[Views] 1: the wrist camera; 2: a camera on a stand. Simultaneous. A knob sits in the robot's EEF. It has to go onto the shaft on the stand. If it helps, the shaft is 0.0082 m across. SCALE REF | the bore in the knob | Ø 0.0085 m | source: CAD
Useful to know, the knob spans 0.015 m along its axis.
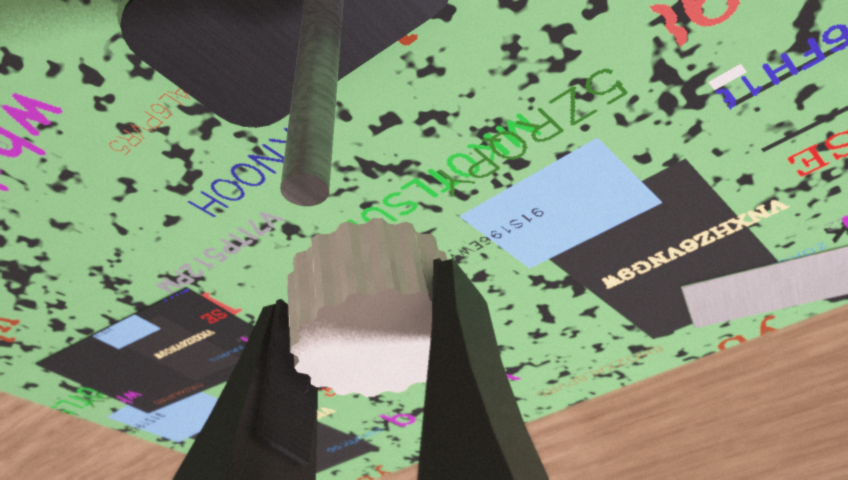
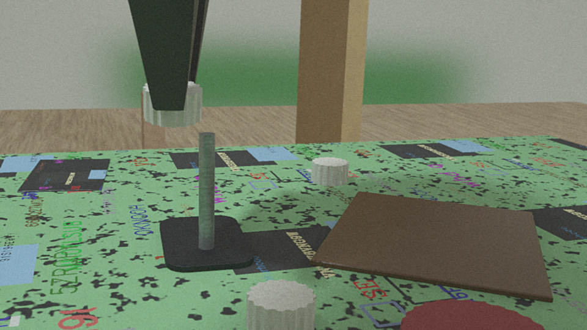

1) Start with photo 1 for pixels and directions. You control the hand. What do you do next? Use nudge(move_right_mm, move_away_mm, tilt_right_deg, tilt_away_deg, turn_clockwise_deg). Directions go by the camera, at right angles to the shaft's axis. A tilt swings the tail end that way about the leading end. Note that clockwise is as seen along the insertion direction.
nudge(-11.7, -11.9, -7, 7, 0)
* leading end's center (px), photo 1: [368, 276]
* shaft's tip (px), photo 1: [304, 190]
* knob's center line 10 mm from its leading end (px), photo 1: [375, 321]
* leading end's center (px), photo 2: [172, 117]
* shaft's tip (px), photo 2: [207, 133]
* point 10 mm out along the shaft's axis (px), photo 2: [207, 113]
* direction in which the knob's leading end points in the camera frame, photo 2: [-0.08, 0.91, 0.41]
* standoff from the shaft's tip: 8 mm
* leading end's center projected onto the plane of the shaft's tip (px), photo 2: [173, 134]
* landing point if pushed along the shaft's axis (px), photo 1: [369, 238]
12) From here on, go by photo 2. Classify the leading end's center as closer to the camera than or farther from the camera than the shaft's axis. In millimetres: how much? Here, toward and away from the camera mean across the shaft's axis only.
1 mm closer
